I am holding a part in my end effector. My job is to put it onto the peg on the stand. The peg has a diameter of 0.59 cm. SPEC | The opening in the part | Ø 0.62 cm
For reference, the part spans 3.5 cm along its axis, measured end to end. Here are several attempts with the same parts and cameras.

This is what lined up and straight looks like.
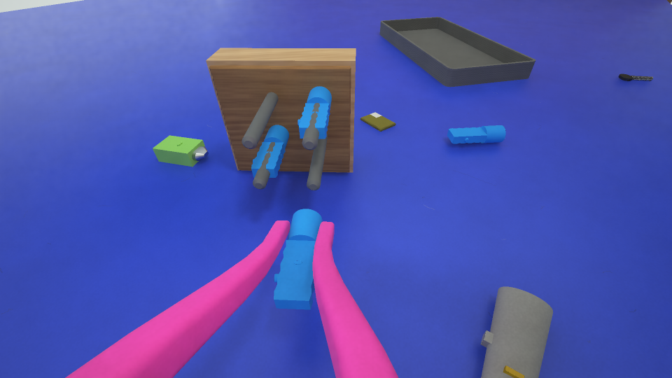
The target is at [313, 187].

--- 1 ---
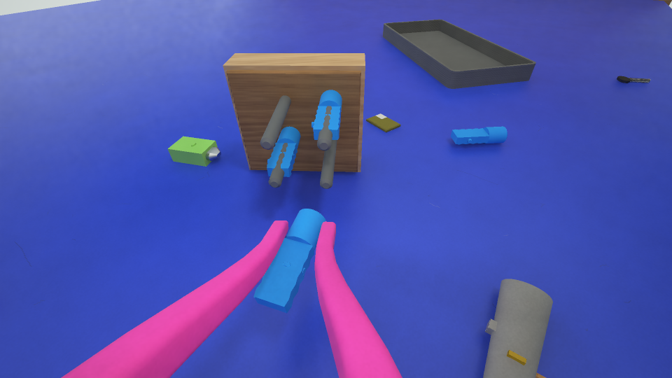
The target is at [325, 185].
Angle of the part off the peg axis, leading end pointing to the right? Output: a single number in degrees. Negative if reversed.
14
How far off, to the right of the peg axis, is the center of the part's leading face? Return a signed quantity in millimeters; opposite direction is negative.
-3.6
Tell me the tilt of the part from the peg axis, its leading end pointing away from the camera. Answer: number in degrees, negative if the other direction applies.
-10
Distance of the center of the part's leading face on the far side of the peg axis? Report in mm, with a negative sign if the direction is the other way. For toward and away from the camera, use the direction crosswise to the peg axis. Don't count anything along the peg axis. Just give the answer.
-4.5
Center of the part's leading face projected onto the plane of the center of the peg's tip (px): [319, 176]
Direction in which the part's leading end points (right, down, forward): [0.32, -0.71, 0.63]

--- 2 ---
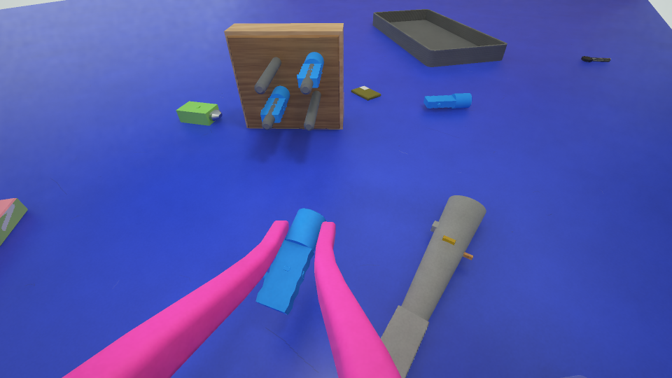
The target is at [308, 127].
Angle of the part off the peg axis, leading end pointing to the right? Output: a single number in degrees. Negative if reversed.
12
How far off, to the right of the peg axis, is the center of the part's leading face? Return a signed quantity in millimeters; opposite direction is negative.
9.7
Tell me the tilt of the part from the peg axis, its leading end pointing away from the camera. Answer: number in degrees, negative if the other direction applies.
-23
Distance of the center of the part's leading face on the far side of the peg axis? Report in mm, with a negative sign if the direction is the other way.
-3.0
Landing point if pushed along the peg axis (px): [326, 126]
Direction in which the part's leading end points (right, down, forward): [0.34, -0.82, 0.46]

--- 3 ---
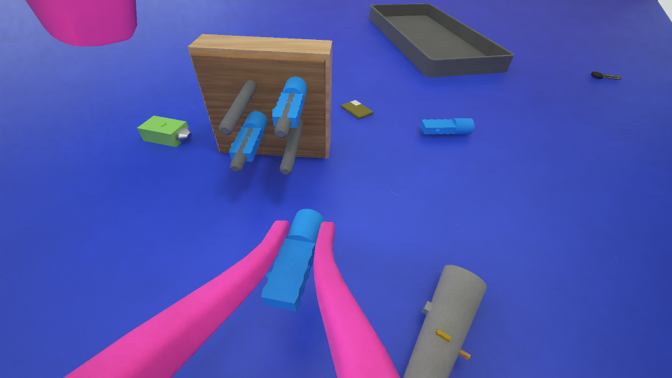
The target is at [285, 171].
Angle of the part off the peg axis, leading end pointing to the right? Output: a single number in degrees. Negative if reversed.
9
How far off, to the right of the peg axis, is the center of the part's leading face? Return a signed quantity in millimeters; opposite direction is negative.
14.4
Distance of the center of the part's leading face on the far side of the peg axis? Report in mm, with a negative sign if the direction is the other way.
-8.2
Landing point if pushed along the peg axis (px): [318, 165]
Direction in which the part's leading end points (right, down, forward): [0.20, -0.66, 0.72]

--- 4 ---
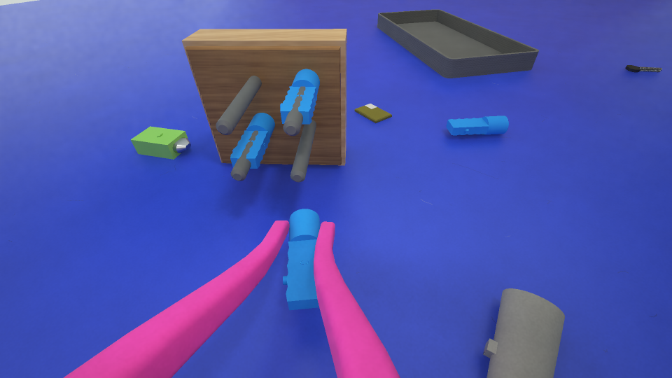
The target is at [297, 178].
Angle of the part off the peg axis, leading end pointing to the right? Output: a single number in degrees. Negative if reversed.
-8
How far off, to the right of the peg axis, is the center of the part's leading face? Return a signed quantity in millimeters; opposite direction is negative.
6.0
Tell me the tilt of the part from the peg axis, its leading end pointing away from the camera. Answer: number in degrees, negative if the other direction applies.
2
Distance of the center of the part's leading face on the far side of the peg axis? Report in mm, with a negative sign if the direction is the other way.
9.5
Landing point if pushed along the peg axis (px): [308, 198]
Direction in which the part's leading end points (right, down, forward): [-0.10, -0.65, 0.75]

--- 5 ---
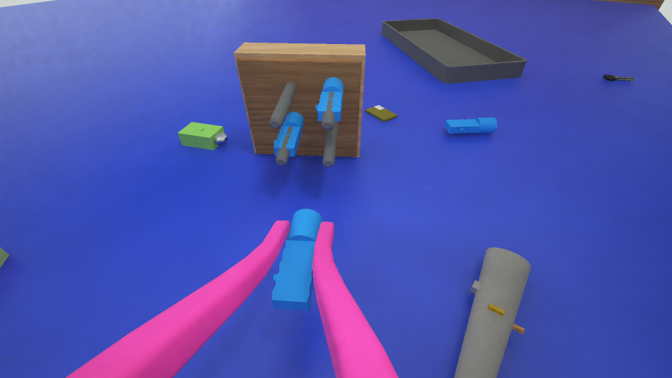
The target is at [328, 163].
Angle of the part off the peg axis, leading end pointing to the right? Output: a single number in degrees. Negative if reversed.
1
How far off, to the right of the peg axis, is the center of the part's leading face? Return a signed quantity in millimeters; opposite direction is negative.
-5.1
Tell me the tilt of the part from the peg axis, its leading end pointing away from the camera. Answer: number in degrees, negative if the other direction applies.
-1
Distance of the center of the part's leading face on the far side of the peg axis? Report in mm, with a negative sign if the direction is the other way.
-3.5
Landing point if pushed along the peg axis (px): [318, 156]
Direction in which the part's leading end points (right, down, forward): [0.07, -0.67, 0.74]

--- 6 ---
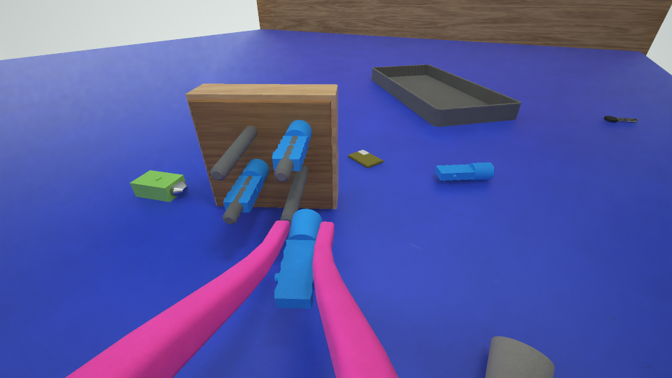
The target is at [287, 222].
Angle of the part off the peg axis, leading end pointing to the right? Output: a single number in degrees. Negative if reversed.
-2
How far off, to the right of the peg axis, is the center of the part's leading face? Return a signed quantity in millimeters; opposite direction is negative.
7.4
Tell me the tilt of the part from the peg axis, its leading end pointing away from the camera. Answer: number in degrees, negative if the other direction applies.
-6
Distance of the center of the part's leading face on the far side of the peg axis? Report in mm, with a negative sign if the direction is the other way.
-6.6
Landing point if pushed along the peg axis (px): [308, 214]
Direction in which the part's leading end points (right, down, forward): [0.04, -0.63, 0.77]

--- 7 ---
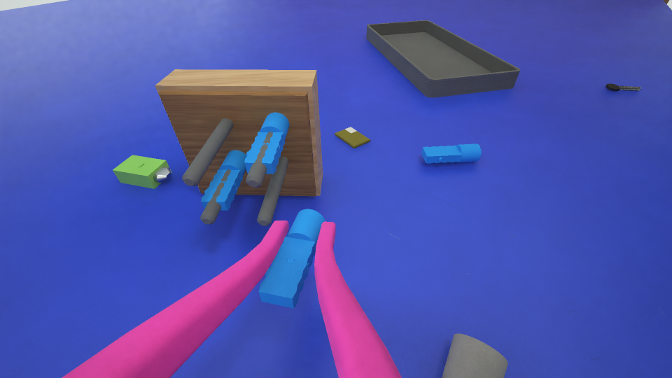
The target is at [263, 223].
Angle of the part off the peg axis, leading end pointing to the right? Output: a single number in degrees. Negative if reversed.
11
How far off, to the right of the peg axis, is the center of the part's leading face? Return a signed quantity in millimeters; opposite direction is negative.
17.9
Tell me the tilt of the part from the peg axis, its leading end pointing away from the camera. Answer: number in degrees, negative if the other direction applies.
1
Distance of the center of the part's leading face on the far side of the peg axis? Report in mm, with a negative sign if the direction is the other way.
-11.8
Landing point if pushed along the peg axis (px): [312, 213]
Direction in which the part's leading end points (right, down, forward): [0.22, -0.60, 0.77]
